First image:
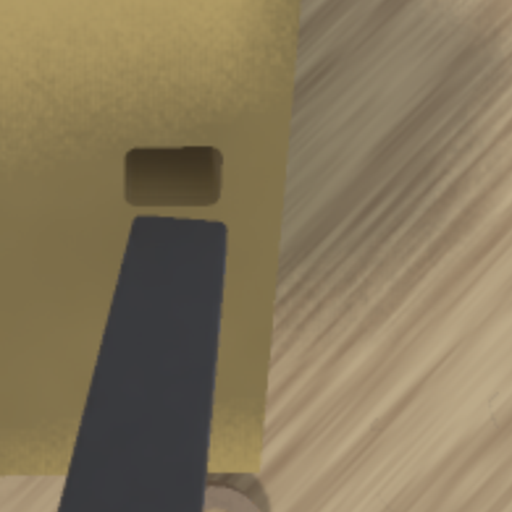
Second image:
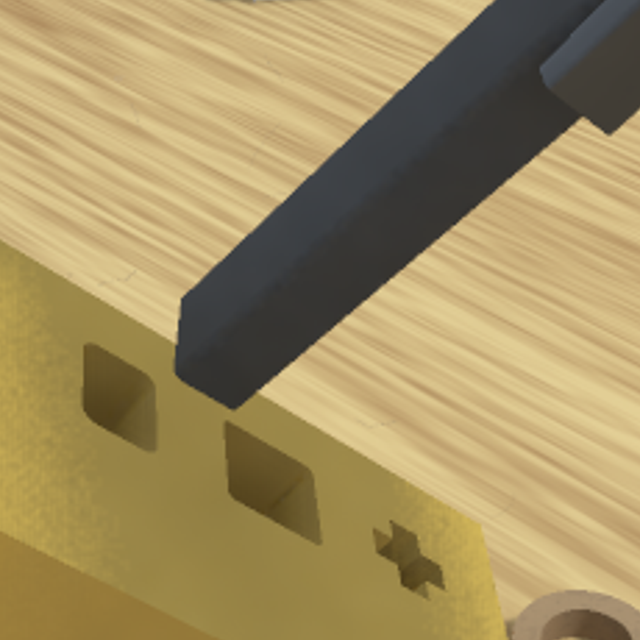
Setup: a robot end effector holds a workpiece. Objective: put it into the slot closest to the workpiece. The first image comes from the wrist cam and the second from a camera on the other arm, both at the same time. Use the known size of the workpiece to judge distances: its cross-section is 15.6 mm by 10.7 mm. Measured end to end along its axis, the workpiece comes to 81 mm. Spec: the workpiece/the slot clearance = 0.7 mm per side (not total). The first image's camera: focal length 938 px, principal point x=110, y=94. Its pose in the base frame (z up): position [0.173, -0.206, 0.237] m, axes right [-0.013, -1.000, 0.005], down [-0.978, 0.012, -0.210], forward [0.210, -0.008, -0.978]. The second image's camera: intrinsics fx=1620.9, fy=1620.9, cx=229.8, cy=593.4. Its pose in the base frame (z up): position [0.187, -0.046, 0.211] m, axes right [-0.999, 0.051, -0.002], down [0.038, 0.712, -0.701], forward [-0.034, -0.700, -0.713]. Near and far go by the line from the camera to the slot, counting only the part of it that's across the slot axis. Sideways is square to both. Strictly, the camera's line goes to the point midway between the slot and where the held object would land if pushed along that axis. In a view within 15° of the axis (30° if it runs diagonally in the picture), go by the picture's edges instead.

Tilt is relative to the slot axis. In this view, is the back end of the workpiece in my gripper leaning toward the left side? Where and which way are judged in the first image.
Yes
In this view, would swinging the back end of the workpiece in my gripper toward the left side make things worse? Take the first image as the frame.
Yes
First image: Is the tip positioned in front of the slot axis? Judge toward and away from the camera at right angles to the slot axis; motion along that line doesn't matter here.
No
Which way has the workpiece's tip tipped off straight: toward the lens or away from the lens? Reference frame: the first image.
Away from the lens, by 2°.
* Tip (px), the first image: x=179, y=244
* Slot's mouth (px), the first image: x=173, y=177
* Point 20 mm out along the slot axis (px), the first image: x=182, y=243
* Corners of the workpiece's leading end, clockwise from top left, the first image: x=132, y=213, x=228, y=221, x=225, y=275, x=132, y=267
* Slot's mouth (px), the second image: x=120, y=396
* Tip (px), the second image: x=209, y=352
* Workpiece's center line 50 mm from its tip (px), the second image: x=478, y=111
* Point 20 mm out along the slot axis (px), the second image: x=210, y=297
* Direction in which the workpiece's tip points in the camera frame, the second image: [-0.61, 0.44, 0.66]
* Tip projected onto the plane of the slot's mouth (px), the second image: x=152, y=414
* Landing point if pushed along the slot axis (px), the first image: x=173, y=203
